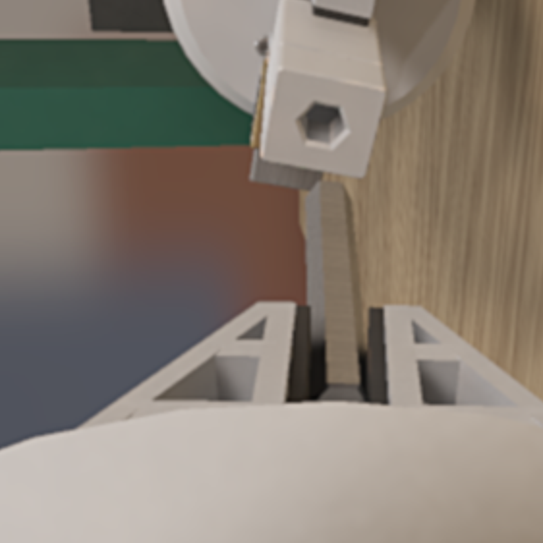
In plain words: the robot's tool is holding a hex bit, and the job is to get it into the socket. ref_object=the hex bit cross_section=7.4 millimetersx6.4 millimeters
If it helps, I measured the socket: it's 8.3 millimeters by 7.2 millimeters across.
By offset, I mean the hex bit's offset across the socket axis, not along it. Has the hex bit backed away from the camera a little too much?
Yes
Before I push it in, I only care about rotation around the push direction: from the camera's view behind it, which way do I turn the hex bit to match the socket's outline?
Clockwise
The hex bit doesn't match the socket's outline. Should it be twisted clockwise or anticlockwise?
clockwise
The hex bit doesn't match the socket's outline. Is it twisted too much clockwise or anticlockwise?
anticlockwise
